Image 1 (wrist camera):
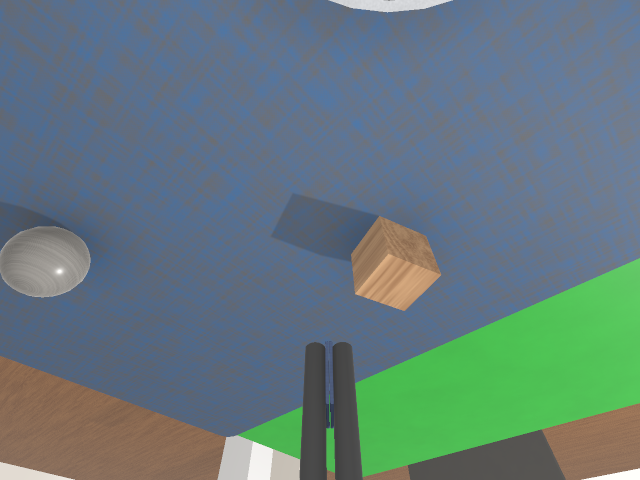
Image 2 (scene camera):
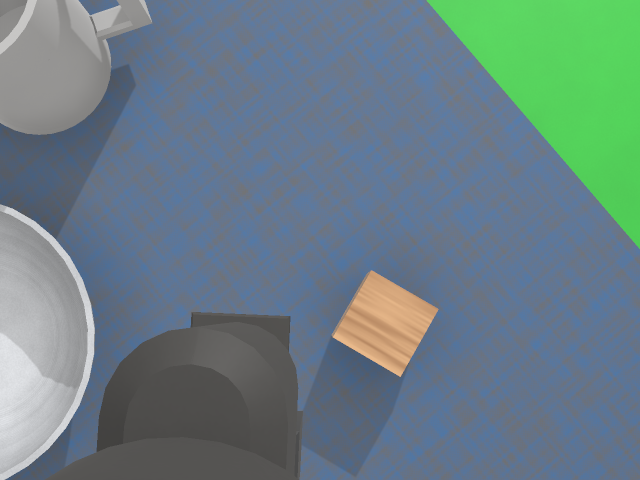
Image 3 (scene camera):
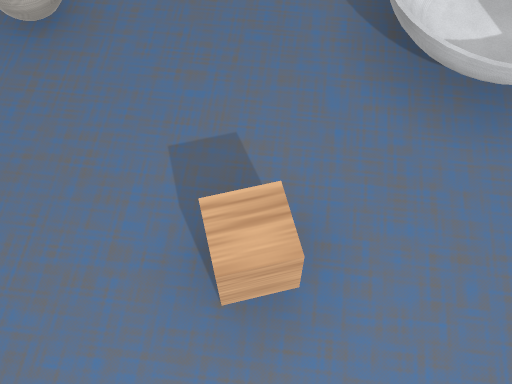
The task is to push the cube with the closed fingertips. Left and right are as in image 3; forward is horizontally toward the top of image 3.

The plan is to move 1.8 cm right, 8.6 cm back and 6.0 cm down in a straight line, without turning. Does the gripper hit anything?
No
